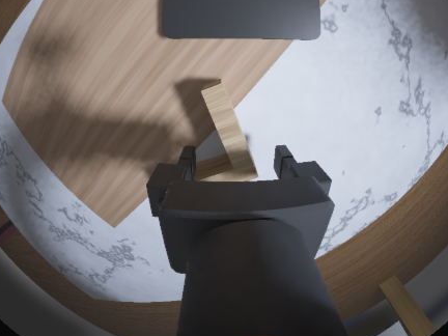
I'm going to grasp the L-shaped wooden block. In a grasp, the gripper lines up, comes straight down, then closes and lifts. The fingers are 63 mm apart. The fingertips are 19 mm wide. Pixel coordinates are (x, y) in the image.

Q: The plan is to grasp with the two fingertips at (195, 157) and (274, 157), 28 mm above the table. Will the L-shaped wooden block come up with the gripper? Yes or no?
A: Yes
